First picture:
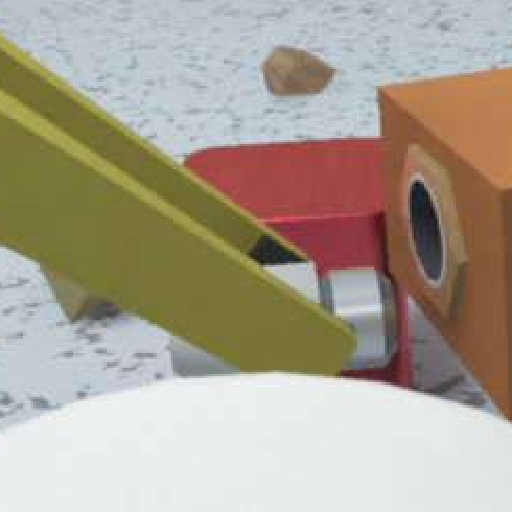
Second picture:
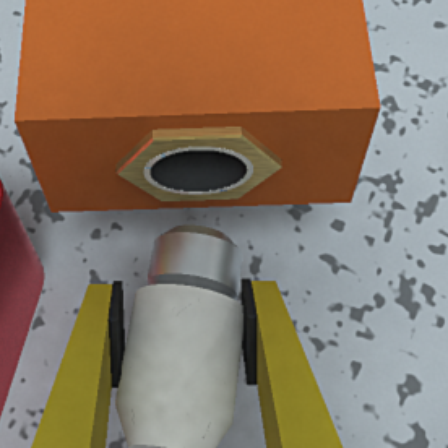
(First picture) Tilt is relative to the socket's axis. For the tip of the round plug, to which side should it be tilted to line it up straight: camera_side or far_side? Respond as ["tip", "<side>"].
["tip", "far_side"]

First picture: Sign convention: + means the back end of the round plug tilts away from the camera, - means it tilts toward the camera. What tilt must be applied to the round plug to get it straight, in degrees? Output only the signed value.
-9

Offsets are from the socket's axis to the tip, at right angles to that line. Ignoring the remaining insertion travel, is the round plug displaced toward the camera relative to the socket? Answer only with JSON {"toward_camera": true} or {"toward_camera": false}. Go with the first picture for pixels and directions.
{"toward_camera": false}

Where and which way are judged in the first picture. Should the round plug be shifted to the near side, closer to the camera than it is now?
Yes

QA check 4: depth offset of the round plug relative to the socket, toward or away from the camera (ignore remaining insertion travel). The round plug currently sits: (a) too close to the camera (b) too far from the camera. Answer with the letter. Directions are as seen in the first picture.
b

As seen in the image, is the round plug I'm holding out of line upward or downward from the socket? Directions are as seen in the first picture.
downward

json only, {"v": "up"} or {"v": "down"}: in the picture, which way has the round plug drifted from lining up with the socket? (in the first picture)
{"v": "down"}

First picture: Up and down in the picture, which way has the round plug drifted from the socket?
Down

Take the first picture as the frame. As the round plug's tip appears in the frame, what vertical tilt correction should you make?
Tip tilted up

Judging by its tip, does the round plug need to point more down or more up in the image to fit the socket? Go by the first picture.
up
